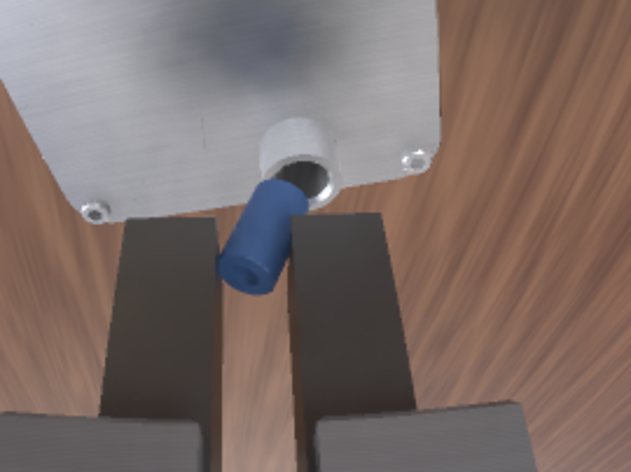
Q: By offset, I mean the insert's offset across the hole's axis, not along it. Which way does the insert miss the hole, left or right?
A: left
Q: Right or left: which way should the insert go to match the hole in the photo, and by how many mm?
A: Right, 3.8 mm
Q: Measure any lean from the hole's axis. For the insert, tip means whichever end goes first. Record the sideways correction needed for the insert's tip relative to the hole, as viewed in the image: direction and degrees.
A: Left, 22.1°
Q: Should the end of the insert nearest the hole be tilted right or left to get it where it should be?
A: left
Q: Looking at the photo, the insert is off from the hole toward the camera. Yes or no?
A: Yes
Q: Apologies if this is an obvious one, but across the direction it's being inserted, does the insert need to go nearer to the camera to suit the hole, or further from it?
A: further
